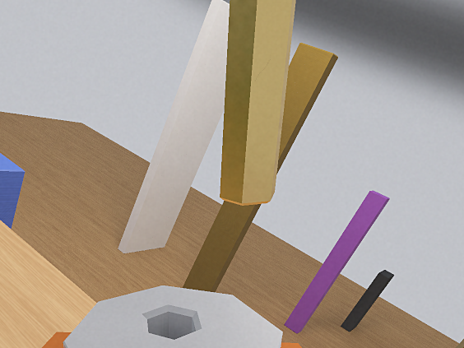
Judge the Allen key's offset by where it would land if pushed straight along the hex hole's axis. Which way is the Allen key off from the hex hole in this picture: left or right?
right
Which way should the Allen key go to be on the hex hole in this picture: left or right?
left
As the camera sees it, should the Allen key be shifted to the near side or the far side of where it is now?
the near side
